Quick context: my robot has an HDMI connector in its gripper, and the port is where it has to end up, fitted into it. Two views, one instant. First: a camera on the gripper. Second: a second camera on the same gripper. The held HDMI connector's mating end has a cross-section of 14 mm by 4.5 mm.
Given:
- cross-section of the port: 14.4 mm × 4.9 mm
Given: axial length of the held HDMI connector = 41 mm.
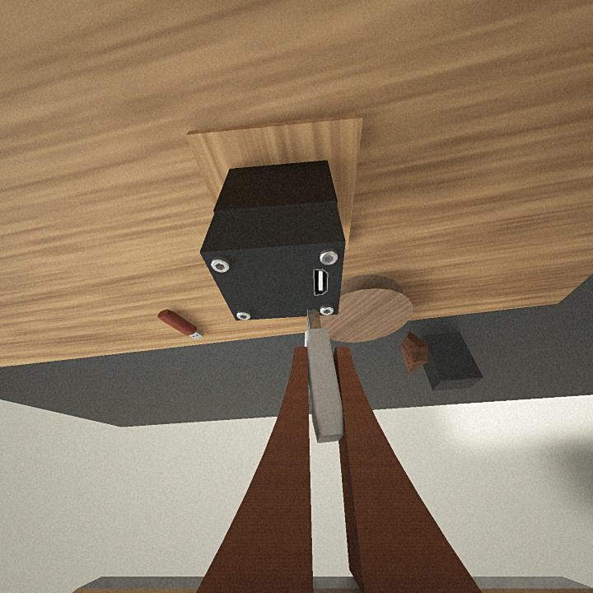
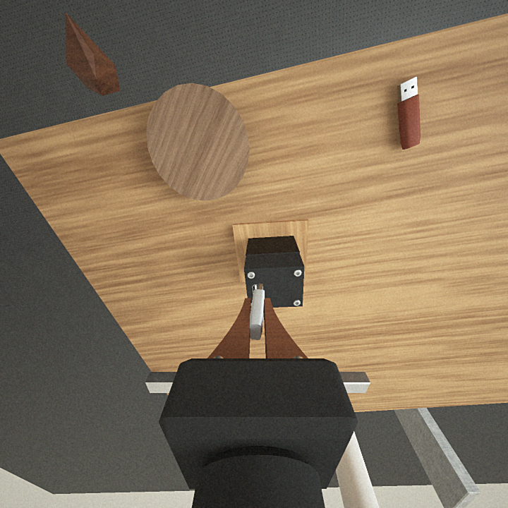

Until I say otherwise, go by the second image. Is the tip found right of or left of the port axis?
right

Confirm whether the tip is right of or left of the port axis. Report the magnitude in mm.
3.3 mm right

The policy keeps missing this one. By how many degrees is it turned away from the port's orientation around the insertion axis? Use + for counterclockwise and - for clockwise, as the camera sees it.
-4°

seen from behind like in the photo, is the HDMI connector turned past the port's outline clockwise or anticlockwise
clockwise

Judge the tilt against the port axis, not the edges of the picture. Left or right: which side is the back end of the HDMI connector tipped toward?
Left

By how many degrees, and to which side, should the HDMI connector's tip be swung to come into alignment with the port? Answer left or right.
3 degrees, left

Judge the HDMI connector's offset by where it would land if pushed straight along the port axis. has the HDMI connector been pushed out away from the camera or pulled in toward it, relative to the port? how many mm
pulled in toward the camera, 9.6 mm

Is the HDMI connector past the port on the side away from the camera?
No

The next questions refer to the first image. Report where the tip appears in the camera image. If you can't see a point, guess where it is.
(312, 319)

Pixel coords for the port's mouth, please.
(320, 282)

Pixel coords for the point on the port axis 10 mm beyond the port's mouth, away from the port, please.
(323, 302)

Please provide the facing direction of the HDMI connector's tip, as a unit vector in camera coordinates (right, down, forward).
[-0.08, -0.77, 0.63]

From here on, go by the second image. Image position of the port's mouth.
(255, 291)

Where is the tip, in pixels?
(259, 290)

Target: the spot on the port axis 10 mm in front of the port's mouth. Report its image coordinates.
(255, 298)

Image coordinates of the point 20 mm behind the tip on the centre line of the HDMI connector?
(258, 308)

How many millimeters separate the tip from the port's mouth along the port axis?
10.9 mm

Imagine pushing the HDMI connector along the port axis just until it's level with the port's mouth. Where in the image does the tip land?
(260, 282)

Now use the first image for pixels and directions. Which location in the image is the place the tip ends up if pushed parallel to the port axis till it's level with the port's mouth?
(310, 297)
